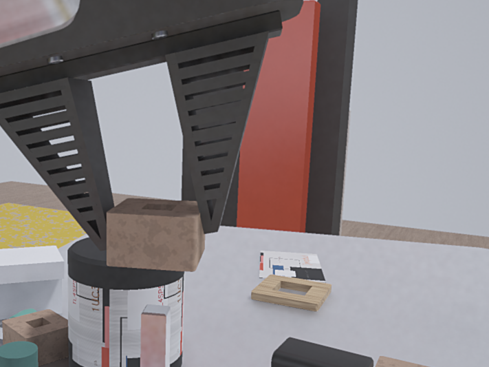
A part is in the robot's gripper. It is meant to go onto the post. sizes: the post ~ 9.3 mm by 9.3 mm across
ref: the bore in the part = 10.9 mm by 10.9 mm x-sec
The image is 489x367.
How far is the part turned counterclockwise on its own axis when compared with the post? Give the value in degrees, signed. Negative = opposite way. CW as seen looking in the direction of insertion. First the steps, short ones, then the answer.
Across its bottom, its midline runs from (117, 254) to (200, 259)
Matched to the post, that would run from (117, 254) to (200, 259)
So it's rolled about 0°
Answer: 0
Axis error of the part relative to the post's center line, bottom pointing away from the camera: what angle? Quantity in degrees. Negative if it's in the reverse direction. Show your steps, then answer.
If it were straight, the part would be seen about 74° from end-on
It's seen about 74° from end-on
Its top leans 74 - 74 = 0°
Answer: 0
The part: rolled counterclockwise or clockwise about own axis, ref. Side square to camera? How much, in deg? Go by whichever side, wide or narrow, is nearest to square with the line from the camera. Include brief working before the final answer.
Across its bottom, its midline runs from (117, 254) to (200, 259)
Square to the camera, that would run from (115, 256) to (200, 257)
So it's rolled about 11° clockwise
Answer: 11 degrees clockwise
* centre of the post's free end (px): (156, 308)
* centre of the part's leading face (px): (158, 256)
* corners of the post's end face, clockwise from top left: (147, 304), (168, 305), (165, 313), (143, 312)
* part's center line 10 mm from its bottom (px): (158, 229)
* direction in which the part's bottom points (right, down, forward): [-0.02, 0.98, 0.18]
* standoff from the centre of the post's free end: 19.8 mm
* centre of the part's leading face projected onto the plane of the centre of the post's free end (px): (157, 309)
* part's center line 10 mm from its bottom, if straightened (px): (158, 229)
